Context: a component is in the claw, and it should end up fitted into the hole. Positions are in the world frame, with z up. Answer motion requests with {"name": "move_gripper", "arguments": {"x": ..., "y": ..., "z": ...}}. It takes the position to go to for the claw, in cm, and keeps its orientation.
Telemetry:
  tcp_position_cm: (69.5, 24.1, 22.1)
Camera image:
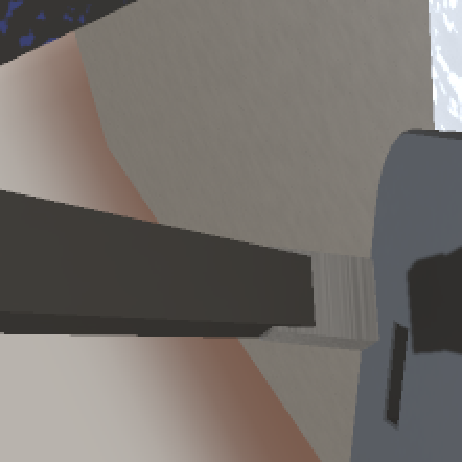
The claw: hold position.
{"name": "move_gripper", "arguments": {"x": 69.5, "y": 24.1, "z": 22.1}}
